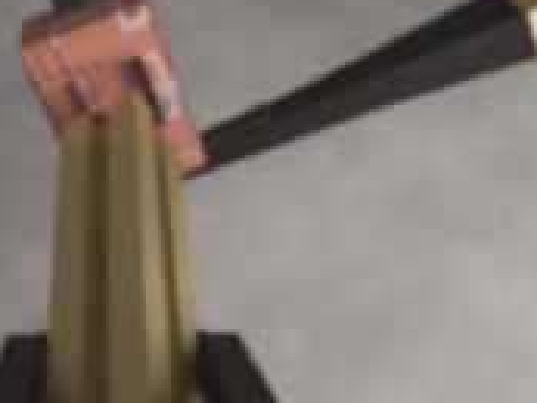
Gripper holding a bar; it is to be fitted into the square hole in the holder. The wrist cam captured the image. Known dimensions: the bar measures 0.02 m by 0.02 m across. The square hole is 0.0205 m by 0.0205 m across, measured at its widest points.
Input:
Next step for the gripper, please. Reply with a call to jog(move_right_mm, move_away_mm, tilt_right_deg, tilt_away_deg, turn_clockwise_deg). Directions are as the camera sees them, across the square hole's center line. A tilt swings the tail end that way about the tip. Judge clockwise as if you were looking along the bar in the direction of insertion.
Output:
jog(0.2, 0.0, 4, -4, 11)
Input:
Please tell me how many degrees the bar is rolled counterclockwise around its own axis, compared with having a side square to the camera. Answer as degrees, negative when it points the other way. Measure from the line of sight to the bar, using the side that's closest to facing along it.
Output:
30
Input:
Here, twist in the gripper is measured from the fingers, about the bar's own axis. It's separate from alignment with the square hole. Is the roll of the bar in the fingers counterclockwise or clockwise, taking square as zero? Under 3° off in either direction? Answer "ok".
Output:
counterclockwise
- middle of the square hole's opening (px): [116, 104]
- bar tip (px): [120, 138]
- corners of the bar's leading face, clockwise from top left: [60, 127], [135, 87], [178, 150], [106, 187]
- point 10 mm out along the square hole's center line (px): [118, 122]
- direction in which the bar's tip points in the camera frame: [-0.01, -0.59, 0.81]
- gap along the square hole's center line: 18.3 mm
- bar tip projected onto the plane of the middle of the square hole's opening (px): [115, 104]
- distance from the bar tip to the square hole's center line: 0.2 mm
